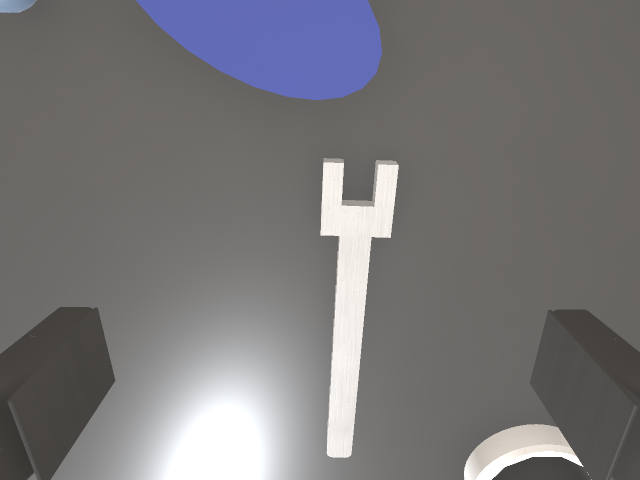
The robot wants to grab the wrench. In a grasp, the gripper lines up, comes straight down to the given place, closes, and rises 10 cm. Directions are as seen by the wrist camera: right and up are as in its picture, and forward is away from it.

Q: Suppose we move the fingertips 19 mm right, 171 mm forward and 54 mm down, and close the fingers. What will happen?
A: It's held firmly, and lifts cleanly.
